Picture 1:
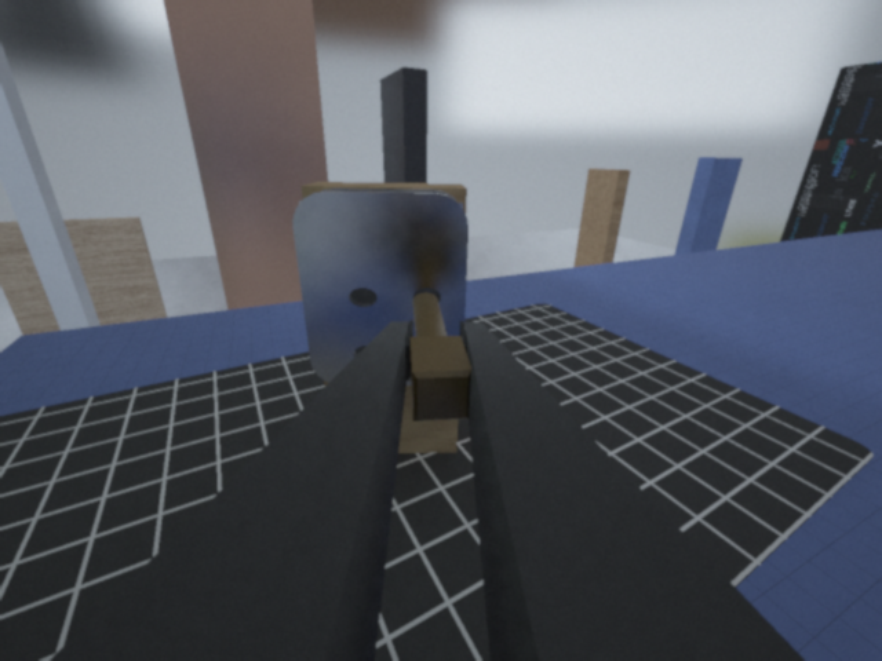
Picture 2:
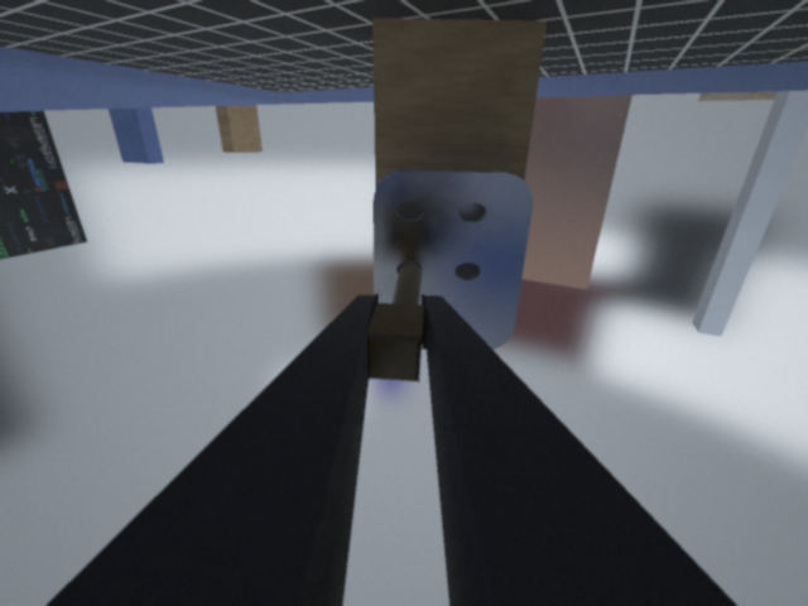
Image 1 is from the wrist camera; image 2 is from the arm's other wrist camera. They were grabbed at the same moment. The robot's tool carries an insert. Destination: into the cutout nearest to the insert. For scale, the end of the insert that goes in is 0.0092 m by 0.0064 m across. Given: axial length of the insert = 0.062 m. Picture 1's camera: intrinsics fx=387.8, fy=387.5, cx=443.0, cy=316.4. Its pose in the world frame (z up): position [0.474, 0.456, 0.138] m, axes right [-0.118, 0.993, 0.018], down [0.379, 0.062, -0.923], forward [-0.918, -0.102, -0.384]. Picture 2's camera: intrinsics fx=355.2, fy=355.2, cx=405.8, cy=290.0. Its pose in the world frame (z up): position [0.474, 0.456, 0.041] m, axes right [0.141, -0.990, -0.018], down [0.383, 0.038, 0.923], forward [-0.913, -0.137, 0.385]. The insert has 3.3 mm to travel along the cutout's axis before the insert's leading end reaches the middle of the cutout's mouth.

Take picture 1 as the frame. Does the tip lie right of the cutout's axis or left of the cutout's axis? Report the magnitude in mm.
Left, 1 mm
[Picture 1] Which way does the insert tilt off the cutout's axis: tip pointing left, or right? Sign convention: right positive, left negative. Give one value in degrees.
-4
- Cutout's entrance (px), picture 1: (427, 297)
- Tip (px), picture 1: (425, 301)
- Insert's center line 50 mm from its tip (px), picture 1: (437, 370)
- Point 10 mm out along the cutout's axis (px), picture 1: (427, 307)
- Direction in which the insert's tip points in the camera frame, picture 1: [-0.10, -0.38, 0.92]
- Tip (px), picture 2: (410, 272)
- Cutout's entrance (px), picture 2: (409, 270)
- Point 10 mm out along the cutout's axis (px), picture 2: (409, 278)
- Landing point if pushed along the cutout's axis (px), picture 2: (411, 269)
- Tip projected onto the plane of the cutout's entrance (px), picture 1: (425, 298)
